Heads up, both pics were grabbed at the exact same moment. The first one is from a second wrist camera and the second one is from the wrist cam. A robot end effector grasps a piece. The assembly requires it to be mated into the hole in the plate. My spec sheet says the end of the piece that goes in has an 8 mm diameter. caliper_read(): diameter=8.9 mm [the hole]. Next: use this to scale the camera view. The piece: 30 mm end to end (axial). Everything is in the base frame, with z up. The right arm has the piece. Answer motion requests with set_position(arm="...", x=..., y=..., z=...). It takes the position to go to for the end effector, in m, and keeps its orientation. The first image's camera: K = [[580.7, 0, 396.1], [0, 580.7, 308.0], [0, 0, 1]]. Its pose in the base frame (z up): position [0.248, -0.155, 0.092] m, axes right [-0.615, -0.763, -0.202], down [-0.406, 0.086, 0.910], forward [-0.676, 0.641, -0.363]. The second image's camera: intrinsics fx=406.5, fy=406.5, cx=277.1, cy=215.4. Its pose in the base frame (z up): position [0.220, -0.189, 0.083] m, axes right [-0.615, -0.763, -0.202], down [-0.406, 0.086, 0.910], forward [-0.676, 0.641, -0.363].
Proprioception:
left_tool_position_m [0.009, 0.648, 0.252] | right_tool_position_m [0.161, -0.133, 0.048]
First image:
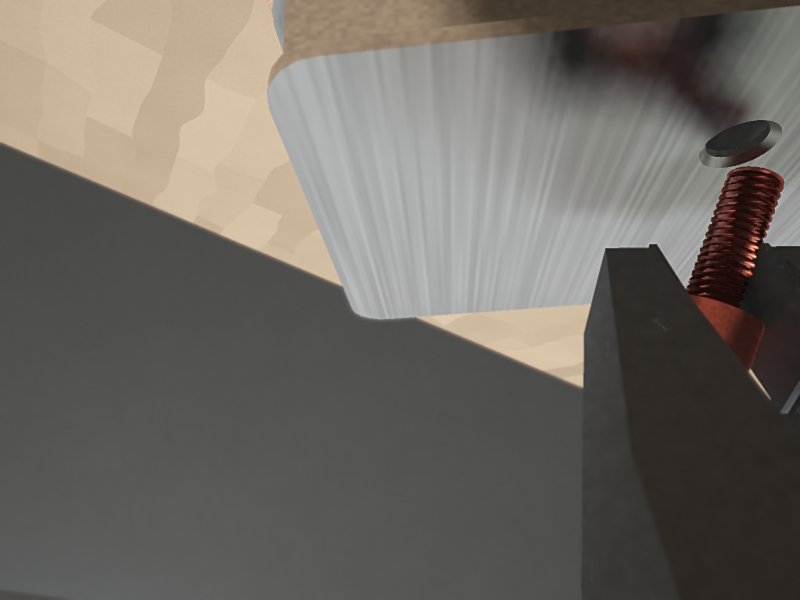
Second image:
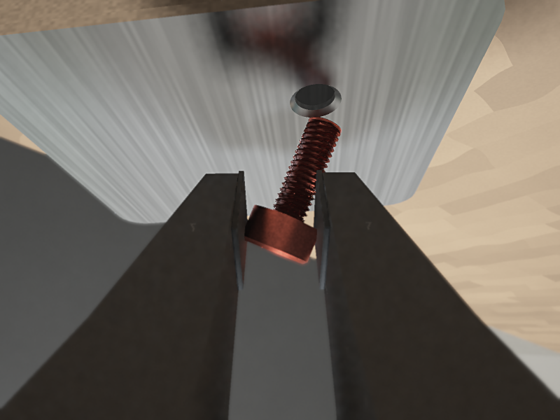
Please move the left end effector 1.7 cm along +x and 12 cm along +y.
set_position(arm="left", x=0.026, y=0.768, z=0.252)
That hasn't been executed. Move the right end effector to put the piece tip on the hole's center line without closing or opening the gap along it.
set_position(arm="right", x=0.163, y=-0.132, z=0.048)
